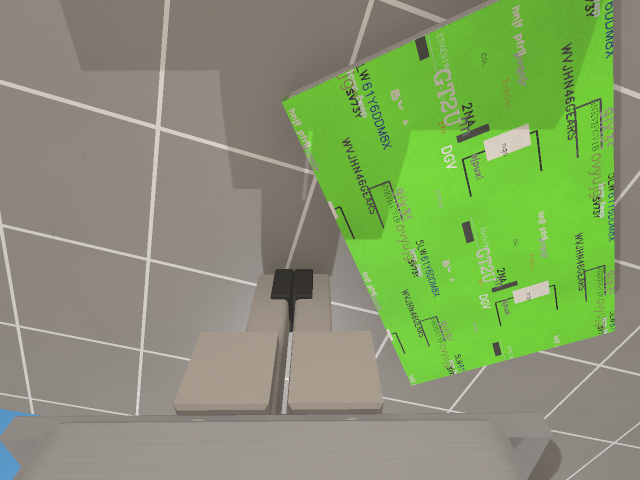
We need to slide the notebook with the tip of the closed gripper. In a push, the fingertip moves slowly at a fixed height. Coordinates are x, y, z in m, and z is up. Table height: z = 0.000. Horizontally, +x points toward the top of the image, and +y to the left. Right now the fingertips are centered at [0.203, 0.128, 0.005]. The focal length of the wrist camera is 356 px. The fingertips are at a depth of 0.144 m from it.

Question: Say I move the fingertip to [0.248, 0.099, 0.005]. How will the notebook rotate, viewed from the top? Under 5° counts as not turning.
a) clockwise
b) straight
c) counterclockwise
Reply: a

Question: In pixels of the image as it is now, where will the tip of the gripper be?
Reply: [374, 183]

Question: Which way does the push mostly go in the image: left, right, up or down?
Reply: up
